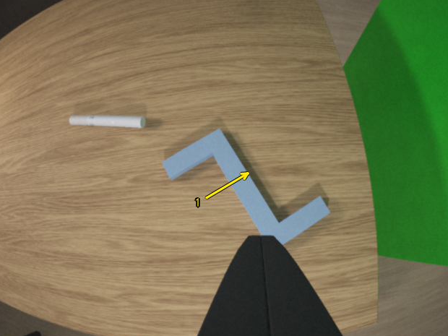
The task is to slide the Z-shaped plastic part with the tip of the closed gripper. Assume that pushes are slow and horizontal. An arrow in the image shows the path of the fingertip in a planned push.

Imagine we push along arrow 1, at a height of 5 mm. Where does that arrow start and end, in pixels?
From (206, 197) to (247, 173)

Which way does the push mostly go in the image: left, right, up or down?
right

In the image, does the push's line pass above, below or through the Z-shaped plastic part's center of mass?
Above it

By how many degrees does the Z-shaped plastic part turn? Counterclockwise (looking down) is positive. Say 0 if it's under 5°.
-11
